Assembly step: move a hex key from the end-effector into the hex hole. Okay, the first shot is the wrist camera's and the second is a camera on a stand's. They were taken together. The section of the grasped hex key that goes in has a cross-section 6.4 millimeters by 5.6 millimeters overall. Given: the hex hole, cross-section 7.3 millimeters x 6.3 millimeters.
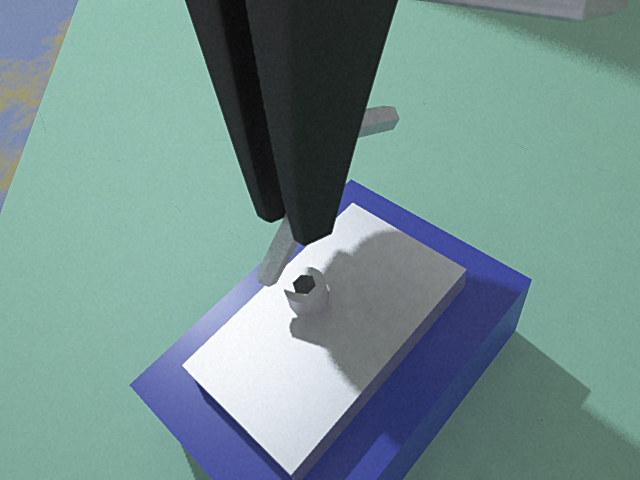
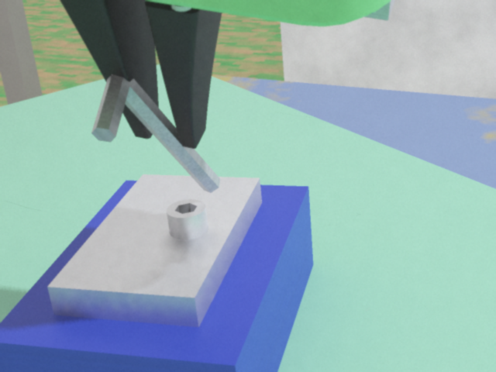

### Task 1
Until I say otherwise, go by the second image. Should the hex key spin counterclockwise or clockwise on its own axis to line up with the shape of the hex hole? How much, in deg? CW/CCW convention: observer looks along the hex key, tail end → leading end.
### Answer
Counterclockwise, 1°
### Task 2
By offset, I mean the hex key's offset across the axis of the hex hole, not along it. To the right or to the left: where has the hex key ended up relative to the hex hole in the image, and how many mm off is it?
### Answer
To the right, 9 mm
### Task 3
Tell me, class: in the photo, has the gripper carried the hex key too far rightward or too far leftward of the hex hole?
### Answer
It has carried it too far rightward.
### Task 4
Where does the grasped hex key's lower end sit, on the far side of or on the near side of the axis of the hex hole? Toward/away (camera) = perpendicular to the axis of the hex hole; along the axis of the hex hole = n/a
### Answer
Far side
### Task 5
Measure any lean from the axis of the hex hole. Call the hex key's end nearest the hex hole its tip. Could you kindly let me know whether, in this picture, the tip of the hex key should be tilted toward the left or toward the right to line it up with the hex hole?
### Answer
The tip should be tilted toward the left.
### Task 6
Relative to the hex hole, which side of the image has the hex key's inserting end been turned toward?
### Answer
Right
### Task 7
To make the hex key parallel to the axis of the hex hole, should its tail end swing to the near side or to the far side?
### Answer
Far side
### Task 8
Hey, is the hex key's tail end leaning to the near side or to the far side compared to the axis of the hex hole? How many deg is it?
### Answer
Near side, 24°
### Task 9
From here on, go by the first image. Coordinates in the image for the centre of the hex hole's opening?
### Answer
(304, 284)
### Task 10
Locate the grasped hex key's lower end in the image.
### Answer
(265, 279)
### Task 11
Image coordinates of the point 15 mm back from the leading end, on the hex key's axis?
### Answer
(284, 243)
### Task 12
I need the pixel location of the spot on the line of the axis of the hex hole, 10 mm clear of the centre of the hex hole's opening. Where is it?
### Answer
(297, 264)
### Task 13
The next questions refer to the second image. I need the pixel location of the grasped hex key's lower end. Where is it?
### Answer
(212, 185)
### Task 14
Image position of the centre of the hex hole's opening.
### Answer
(186, 208)
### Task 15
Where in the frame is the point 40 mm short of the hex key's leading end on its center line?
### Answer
(144, 108)
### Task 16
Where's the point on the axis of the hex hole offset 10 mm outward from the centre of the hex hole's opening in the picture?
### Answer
(182, 179)
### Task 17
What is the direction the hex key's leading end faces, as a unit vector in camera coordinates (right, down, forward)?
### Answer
[0.44, 0.54, 0.72]
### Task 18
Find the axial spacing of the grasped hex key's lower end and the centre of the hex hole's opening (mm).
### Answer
5 mm
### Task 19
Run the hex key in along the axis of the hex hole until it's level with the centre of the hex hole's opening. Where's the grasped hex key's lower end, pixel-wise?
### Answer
(214, 198)
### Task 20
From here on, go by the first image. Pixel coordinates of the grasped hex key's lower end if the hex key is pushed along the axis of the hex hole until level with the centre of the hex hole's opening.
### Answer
(269, 288)
